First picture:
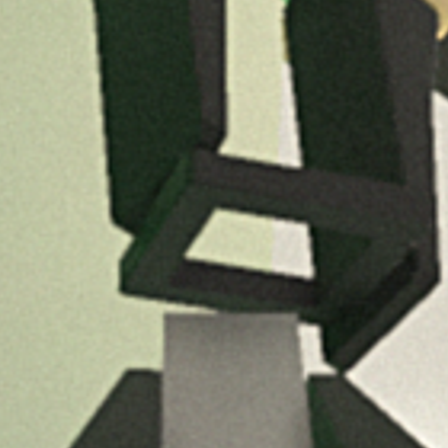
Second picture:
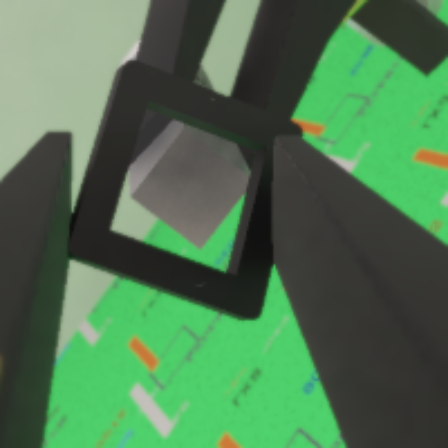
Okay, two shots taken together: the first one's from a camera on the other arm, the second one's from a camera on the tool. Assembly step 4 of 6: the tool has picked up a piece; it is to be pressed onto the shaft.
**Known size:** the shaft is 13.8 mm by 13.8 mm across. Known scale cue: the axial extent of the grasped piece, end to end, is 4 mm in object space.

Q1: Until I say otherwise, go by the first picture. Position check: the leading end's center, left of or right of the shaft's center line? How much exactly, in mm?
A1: right, 5 mm

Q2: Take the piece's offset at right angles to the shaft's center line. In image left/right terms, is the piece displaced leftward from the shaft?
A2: No

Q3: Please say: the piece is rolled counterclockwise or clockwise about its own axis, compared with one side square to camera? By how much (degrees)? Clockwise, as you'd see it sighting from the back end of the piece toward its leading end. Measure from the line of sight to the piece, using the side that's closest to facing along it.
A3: counterclockwise, 21°

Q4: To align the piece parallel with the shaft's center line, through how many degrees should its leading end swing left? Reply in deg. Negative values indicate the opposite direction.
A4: -3

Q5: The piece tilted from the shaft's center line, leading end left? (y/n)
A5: yes

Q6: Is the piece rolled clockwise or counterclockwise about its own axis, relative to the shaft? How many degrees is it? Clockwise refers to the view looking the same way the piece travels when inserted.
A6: counterclockwise, 17°

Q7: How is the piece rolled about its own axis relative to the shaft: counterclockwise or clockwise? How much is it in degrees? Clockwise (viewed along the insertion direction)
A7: counterclockwise, 17°

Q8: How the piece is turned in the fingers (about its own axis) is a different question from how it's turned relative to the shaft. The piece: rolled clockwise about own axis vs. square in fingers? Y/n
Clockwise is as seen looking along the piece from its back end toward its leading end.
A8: yes

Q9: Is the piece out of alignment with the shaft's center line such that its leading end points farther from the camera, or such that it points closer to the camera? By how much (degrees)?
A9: farther, 28°

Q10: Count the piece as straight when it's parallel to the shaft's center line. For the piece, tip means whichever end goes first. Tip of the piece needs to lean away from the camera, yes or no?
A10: No

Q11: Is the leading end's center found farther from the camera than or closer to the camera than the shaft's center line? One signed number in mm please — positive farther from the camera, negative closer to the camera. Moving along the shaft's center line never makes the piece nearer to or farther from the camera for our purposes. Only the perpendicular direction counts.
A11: -1
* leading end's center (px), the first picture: (268, 261)
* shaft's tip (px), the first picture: (228, 366)
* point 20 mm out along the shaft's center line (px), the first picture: (223, 258)
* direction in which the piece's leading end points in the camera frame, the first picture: [-0.03, 0.82, -0.57]
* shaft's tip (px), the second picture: (192, 189)
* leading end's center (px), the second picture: (181, 190)
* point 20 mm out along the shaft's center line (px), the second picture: (203, 228)
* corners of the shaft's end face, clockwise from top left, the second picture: (184, 127), (254, 180), (200, 250), (130, 197)
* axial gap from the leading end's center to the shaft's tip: 17 mm
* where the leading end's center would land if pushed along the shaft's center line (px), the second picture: (174, 160)
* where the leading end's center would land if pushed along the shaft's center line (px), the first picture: (276, 353)

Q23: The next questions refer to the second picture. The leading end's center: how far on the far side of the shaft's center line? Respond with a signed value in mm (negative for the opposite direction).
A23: -5

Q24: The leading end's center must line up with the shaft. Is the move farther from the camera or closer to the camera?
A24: farther
